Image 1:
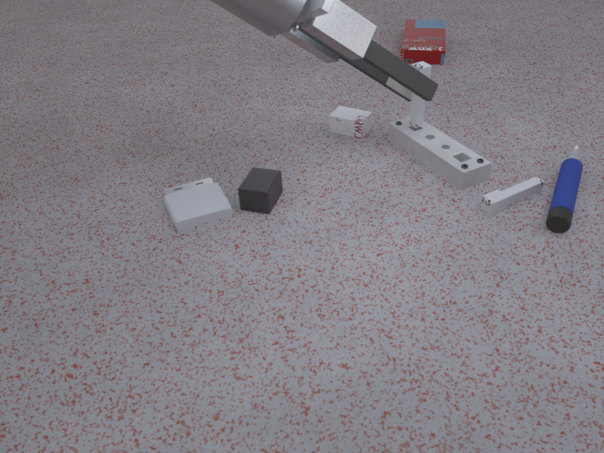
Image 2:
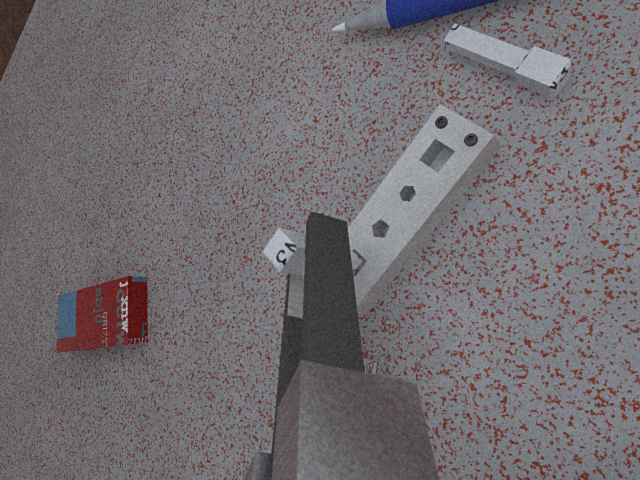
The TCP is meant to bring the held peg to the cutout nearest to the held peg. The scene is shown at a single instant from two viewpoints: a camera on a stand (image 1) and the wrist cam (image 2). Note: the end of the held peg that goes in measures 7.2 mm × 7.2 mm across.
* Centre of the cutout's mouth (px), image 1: (415, 127)
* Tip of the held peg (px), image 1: (416, 124)
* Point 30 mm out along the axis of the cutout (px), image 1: (419, 90)
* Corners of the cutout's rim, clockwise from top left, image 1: (408, 126), (416, 124), (423, 128), (414, 131)
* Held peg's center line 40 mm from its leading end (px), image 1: (420, 74)
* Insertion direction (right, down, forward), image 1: [0.04, 0.80, 0.60]
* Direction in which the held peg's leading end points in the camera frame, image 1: [0.04, 0.80, 0.60]
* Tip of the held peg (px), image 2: (351, 261)
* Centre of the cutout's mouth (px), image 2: (354, 262)
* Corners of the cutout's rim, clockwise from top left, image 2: (353, 248), (366, 261), (355, 276), (342, 263)
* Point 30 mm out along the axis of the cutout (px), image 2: (313, 255)
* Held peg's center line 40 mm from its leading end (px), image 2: (292, 252)
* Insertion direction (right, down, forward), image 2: [0.56, 0.12, 0.82]
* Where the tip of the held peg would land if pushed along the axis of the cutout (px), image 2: (354, 262)
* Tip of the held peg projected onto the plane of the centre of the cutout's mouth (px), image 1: (415, 127)

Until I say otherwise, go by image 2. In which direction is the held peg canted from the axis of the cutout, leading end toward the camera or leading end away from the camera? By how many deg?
0.0°
